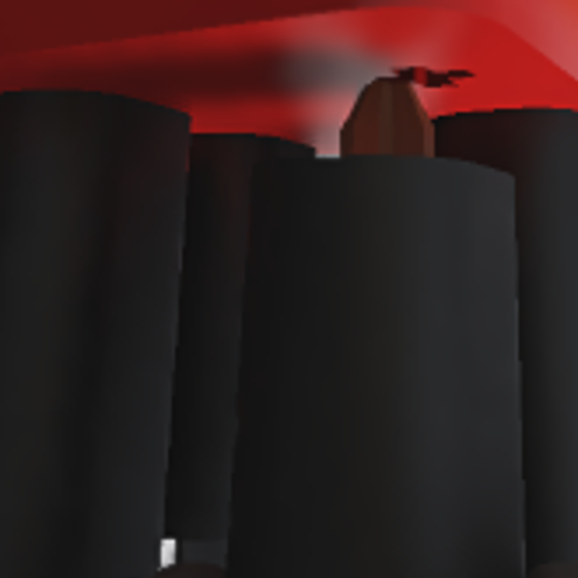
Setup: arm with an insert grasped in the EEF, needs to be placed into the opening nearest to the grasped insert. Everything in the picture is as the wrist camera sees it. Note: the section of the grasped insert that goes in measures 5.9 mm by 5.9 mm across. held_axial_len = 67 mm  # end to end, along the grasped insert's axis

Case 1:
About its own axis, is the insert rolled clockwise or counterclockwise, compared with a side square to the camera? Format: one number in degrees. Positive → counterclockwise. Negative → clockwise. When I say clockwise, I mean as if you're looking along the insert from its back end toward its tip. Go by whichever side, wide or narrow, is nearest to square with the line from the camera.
27
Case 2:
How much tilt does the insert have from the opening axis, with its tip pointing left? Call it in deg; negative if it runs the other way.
-1
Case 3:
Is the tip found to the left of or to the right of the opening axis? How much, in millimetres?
2.4 mm left
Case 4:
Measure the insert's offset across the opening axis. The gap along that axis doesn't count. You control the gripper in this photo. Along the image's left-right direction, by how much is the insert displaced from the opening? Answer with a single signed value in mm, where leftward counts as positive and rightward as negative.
+2.4 mm
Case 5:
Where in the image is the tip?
(388, 84)
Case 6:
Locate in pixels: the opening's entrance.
(424, 77)
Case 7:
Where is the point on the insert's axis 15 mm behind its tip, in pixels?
(383, 338)
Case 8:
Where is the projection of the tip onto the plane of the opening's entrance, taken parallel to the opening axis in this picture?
(387, 69)
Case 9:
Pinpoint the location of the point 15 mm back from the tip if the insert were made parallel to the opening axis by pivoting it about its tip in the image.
(388, 338)
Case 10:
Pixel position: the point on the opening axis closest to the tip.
(424, 92)
